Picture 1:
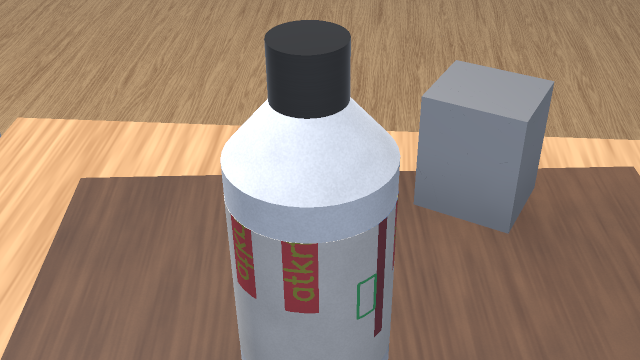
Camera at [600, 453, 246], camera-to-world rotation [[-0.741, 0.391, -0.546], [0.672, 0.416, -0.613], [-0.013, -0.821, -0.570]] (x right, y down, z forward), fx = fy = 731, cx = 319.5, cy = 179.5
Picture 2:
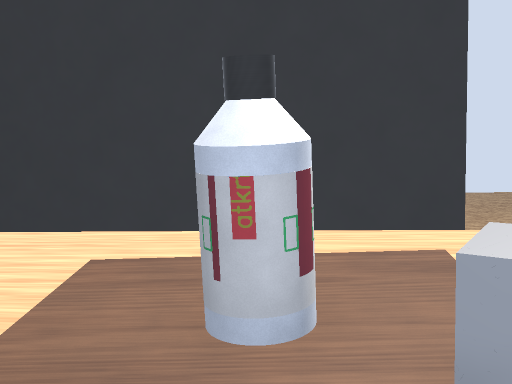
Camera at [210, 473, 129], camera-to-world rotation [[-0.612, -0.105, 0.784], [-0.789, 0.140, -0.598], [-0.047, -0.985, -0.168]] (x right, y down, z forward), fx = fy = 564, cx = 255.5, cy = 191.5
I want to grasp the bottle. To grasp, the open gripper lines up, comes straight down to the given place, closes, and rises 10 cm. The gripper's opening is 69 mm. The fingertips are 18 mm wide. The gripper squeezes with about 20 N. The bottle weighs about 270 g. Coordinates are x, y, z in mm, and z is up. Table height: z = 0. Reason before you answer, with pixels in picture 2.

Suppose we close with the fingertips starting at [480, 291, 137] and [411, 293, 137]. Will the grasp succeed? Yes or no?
Open fingertips: [217, 82] and [295, 76]
Their height above the table: 137 mm
Way in: clear.
The fingers overlap it by 13 mm from their tips.
Width at the pads: 28 mm
Once gripped, the pads press on it head-on.
Weight: about 270 g
Center of mass: [256, 217], 6 mm horizontally from the middle of where it's gripped
The pads can hold that.
Answer: Yes
